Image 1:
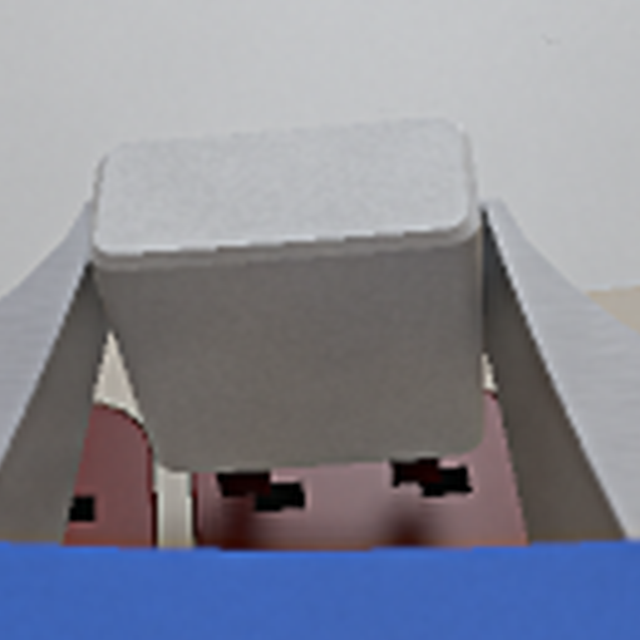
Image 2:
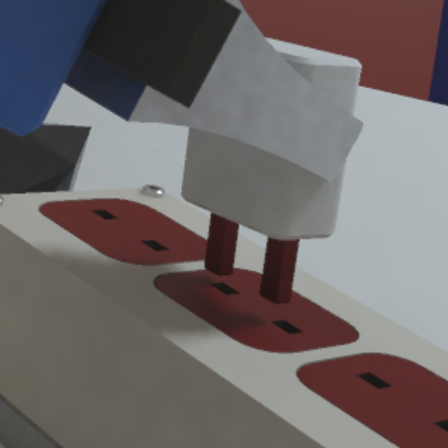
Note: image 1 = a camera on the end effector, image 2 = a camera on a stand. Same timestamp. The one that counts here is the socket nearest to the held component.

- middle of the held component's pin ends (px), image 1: (331, 480)
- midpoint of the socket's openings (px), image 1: (362, 489)
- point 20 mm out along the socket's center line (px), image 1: (368, 400)
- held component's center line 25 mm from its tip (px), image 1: (311, 365)
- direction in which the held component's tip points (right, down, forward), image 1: [0.11, 0.79, 0.60]
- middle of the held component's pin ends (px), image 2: (245, 285)
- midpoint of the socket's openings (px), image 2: (255, 307)
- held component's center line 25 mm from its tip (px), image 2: (260, 179)
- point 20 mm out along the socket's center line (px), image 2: (274, 226)
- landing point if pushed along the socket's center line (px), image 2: (242, 300)
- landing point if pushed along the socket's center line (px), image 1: (330, 495)
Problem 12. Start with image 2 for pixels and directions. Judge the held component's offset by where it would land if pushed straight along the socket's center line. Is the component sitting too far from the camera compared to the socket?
Yes
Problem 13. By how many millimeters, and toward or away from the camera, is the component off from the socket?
2.6 mm away from the camera.
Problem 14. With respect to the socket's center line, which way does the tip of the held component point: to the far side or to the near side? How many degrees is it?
4° to the near side
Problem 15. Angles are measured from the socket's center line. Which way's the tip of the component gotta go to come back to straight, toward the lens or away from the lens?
Away
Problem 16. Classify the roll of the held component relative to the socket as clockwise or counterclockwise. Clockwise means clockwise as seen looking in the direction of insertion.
clockwise
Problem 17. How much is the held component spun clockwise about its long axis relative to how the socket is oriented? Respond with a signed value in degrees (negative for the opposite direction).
5
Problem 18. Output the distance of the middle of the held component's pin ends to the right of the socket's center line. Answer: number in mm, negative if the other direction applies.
-3.3
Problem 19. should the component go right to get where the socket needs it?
yes
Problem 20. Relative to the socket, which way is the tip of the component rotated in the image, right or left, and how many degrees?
Right, 5 degrees
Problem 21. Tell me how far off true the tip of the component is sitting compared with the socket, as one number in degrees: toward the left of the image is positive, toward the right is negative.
-5°
